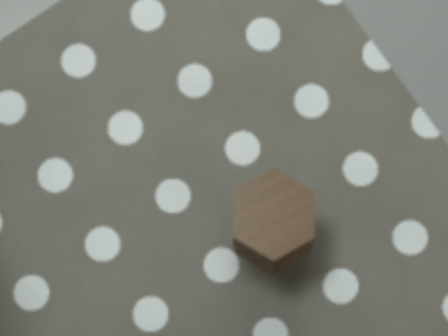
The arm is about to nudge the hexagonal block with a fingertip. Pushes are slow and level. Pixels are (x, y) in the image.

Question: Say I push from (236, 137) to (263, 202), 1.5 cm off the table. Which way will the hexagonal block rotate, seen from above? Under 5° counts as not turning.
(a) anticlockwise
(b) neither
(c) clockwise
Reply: b
